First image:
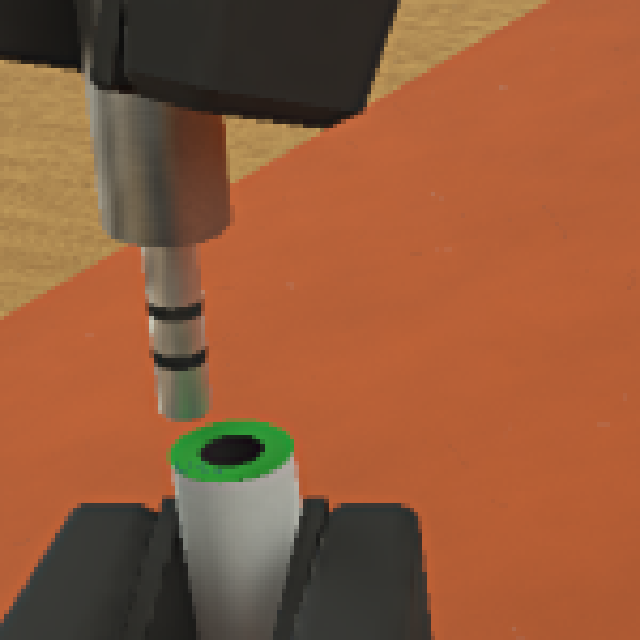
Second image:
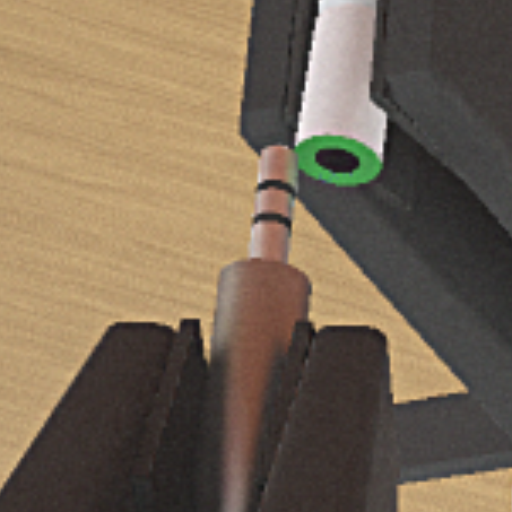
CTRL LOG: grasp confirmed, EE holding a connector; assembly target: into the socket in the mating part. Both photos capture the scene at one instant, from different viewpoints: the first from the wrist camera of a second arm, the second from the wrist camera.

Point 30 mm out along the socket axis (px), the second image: (292, 451)
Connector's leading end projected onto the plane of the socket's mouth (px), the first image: (187, 422)
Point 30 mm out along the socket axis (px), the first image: (168, 1)
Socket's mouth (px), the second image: (337, 160)
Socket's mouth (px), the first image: (231, 451)
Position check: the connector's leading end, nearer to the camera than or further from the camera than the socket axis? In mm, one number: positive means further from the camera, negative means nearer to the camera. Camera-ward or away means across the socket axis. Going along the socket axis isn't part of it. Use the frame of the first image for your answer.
4.5
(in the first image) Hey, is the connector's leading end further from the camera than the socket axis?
Yes
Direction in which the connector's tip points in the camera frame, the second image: [0.00, -0.90, 0.45]
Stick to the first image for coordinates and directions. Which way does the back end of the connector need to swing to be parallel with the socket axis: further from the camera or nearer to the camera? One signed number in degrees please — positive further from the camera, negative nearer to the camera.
1
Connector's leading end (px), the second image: (280, 152)
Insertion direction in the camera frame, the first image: [0.00, 0.81, 0.58]
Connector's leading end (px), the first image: (185, 413)
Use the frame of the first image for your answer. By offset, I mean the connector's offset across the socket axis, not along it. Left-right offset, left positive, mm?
2.6 mm
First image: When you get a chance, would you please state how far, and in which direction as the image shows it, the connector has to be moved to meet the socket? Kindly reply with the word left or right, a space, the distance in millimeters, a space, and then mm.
right 2.6 mm
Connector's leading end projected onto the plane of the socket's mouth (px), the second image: (281, 146)
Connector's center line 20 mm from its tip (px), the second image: (258, 341)
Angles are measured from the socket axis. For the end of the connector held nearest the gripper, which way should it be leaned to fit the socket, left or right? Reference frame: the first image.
left
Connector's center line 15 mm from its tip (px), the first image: (165, 205)
